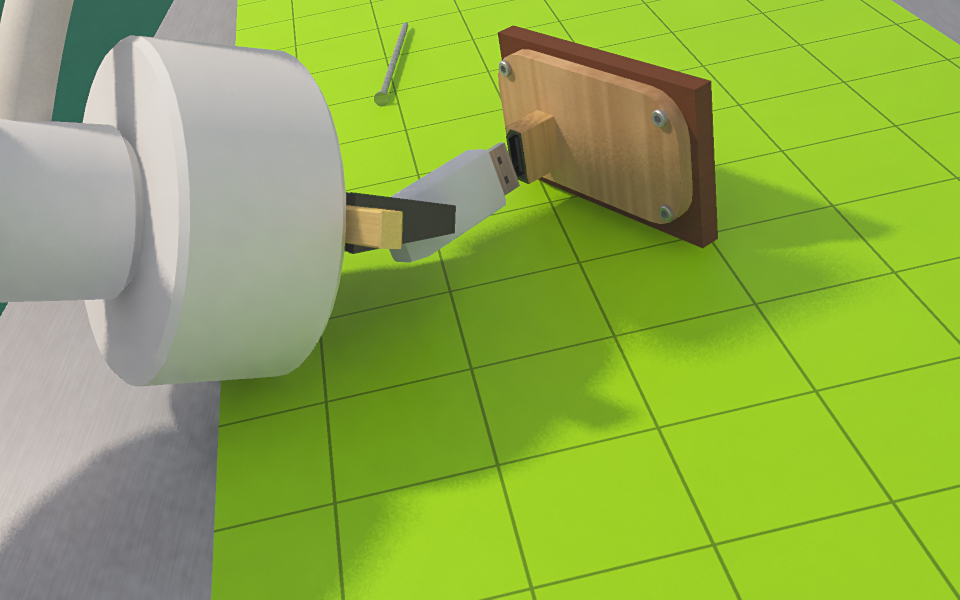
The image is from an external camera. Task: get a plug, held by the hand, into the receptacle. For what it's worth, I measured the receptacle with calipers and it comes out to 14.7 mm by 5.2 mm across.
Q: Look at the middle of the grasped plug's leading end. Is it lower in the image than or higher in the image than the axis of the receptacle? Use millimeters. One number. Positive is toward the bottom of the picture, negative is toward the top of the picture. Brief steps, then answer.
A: Tip at [507, 164], receptacle at [516, 155]
Gap along the axis ≈ 3.3 mm
Pushed straight in, it lands at [516, 159]
Its miss has a component of 3.3 px toward the bottom of the picture
Scale that way ≈ 3.38 px/mm
Offset = 3.3 / 3.38 = 1.0 mm
Answer: 1.0
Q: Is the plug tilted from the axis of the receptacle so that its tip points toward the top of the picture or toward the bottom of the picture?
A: up
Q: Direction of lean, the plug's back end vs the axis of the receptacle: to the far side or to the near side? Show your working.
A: Tip at [507, 164]
20 mm back along its center line: [461, 193]
If it were straight, that would be at [455, 191]
The difference has a component of 3.5 px to the near side
At about 1.69 px/mm, that's 3.5 / 1.69 = 2.1 mm
Its back end leans asin(2.1 / 20) = 6° that way, so its tip points to the far side
Answer: near side
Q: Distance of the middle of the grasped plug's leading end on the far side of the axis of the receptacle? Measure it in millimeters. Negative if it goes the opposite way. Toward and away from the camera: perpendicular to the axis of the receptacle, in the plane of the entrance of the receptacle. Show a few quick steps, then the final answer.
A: Tip at [507, 164], receptacle at [516, 155]
Gap along the axis ≈ 3.3 mm
Pushed straight in, it lands at [516, 159]
Its miss has a component of 2.2 px to the far side
Scale that way ≈ 1.82 px/mm
Offset = 2.2 / 1.82 = 1.2 mm
Answer: 1.2
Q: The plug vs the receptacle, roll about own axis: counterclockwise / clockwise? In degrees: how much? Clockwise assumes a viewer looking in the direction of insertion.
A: 15 degrees counterclockwise
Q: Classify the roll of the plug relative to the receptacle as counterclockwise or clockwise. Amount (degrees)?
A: 15 degrees counterclockwise
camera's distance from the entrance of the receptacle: 33.7 cm
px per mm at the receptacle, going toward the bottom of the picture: 3.4
